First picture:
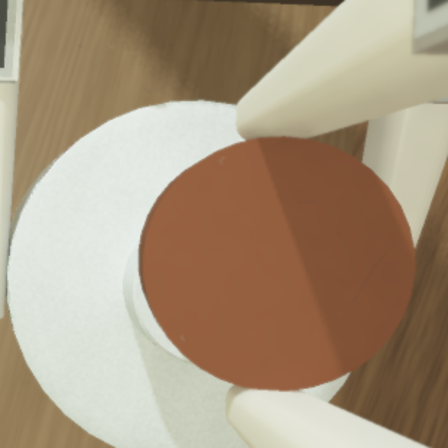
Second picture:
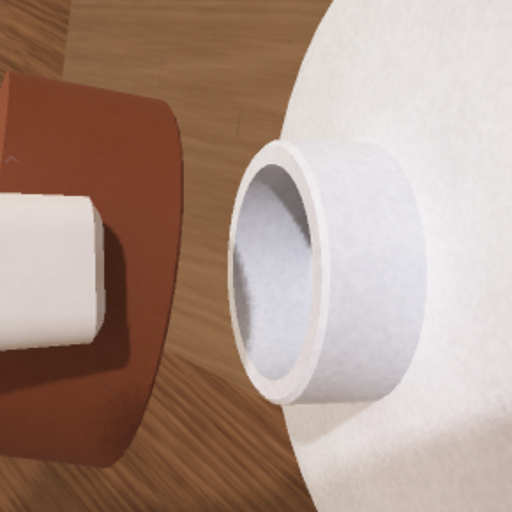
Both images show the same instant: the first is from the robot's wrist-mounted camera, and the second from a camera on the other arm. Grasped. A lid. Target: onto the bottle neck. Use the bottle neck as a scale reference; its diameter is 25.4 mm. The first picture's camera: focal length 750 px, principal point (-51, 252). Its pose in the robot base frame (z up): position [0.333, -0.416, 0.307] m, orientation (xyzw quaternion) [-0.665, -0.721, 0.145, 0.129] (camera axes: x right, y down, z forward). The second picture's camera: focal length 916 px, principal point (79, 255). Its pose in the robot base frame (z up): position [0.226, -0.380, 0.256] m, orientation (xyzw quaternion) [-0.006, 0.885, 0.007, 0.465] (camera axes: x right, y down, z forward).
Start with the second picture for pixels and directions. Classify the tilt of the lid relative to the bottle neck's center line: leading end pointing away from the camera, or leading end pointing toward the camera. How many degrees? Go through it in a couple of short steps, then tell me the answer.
If it were straight, the lid would be seen about 78° from end-on
It's seen about 78° from end-on
Its back end leans 78 - 78 = 0°
Final answer: 0°

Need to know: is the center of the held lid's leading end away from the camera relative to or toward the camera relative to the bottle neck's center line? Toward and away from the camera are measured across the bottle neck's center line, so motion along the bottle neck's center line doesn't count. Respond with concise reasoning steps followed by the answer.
The second picture: leading end at (128, 282), bottle neck at (268, 272)
The first picture: leading end at (253, 259), bottle neck at (211, 290)
Let g be the gap along the axis, d the offset away from the second picture's camera, and s the offset downward in the second picture
s ≈ 0.9 mm
In the second picture it looks 12.0 mm out along the axis: 0.93 g + 0.36 d = 12.0
In the first picture it looks -6.0 mm across the axis (down is positive): 0.96 d - 0.27 s = -6.0
Solving: g = 15.2 mm, d = -6.0 mm
Final answer: Toward

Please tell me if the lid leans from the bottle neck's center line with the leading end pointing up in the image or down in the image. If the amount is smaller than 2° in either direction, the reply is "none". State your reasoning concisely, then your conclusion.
Leading end at (128, 282)
10 mm back along its center line: (15, 264)
If it were straight, that would be at (14, 283)
The difference has a component of 18.2 px up in the image
At about 11.66 px/mm, that's 18.2 / 11.66 = 1.6 mm
Its back end leans asin(1.6 / 10) = 9° that way, so its leading end points down in the image
Final answer: Down
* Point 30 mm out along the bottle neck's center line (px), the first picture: (286, 313)
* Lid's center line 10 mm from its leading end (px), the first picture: (268, 263)
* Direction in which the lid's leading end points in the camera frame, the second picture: [0.98, 0.16, 0.16]
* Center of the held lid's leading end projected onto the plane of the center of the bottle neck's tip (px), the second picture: (292, 281)
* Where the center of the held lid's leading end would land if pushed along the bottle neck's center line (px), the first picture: (219, 254)

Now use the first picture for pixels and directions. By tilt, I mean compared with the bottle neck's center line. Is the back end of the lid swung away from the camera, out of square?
No
